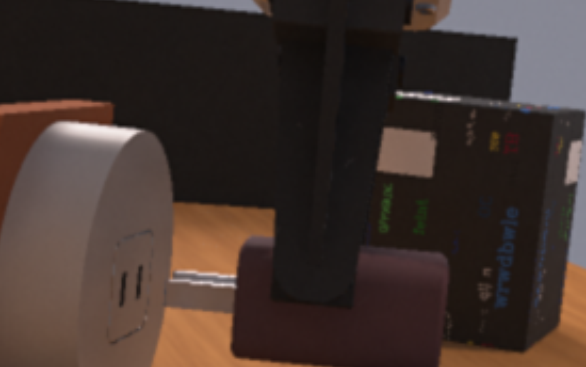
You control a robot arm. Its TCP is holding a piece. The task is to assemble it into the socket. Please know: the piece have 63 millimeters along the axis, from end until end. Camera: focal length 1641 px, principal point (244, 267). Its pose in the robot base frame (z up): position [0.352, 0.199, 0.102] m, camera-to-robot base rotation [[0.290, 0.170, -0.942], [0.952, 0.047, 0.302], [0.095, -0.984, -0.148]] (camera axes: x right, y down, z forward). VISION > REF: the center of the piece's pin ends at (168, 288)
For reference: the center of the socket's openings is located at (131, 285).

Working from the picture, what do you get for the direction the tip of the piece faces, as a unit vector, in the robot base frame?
[-0.38, -0.93, -0.01]
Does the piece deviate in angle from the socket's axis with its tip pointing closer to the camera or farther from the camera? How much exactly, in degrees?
8° closer
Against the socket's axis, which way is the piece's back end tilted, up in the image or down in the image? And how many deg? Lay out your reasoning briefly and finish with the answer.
Tip at (168, 288)
50 mm back along its center line: (385, 310)
If it were straight, that would be at (382, 317)
The difference has a component of 7.7 px up in the image
At about 4.43 px/mm, that's 7.7 / 4.43 = 1.7 mm
Its back end leans asin(1.7 / 50) = 2° that way, so its tip points down in the image
So: 2° up
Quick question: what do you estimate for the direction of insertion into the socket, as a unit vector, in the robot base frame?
[-0.51, -0.86, 0.00]
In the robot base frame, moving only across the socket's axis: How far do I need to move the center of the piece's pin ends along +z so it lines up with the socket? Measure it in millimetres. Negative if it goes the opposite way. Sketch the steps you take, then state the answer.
Move down in the image ≈ 0.6 mm, along [0.15, -0.09, -0.99]
Move farther from the camera ≈ 10.1 mm, along [-0.85, 0.50, -0.17]
z: 0.6 × -0.99 + 10.1 × -0.17 = -2.3 mm
So: -2.3
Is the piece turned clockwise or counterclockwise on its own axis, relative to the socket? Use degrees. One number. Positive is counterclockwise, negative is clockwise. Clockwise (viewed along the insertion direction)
1
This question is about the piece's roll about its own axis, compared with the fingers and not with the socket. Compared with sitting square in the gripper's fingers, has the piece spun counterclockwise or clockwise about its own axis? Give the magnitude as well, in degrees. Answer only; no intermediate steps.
17° counterclockwise
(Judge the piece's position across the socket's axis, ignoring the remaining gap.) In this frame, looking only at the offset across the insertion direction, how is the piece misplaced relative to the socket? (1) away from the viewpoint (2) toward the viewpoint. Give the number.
2
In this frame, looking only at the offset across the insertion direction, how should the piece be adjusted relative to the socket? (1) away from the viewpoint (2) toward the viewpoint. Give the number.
1
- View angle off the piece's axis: 83°
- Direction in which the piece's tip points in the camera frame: [-0.99, -0.10, 0.08]
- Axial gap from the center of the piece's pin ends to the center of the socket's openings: 11.9 mm
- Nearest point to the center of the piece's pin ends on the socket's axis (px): (179, 292)
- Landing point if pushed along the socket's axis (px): (119, 281)
